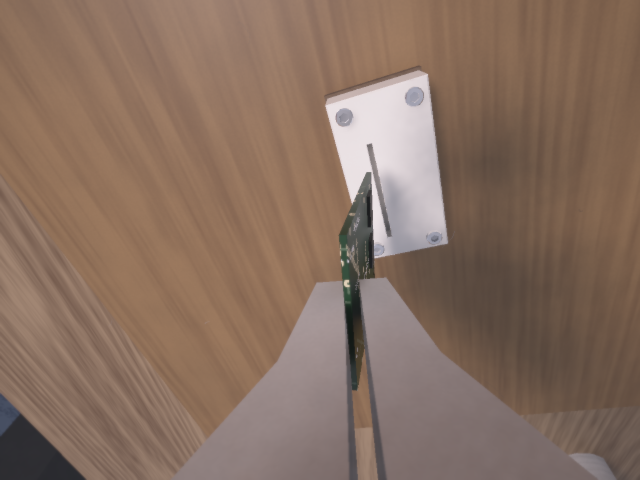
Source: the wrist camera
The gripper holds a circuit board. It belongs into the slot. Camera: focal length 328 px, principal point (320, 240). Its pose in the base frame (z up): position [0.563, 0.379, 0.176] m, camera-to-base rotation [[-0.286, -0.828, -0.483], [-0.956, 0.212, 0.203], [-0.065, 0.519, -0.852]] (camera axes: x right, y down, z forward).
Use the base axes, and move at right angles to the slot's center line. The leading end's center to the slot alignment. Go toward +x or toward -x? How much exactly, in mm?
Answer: +x, 3 mm
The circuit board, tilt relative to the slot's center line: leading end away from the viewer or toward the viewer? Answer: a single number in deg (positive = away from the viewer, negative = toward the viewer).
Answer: 8
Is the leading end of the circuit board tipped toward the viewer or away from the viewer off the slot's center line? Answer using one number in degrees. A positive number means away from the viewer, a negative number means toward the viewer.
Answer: 8
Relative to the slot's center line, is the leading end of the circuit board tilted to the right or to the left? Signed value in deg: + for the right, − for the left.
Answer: 8
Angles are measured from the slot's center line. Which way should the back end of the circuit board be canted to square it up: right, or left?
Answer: It should be canted right.
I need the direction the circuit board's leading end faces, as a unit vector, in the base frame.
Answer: [-0.14, -0.13, -0.98]
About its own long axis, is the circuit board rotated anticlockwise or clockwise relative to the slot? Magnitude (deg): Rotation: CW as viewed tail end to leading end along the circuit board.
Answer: clockwise, 10°
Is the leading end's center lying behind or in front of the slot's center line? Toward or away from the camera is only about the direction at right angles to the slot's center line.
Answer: behind
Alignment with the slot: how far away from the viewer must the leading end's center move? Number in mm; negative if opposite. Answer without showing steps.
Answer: -3
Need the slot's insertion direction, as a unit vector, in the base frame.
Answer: [0.00, 0.00, -1.00]
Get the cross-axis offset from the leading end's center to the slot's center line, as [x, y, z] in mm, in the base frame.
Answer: [2.6, -5.8, 0.0]
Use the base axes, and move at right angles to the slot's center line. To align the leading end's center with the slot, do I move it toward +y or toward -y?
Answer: -y
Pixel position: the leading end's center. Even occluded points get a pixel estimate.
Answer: (371, 229)
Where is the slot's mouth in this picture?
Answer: (380, 194)
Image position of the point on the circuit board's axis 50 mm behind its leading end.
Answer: (350, 319)
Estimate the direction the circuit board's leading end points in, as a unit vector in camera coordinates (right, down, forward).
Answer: [0.23, -0.42, 0.88]
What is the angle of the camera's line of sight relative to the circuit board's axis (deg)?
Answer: 24°
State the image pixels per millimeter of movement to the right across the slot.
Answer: 2.5
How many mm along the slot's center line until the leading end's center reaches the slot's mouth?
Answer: 22 mm
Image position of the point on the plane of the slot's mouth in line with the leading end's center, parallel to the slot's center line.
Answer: (367, 203)
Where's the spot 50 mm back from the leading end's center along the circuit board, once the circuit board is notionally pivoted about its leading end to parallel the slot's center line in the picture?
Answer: (385, 340)
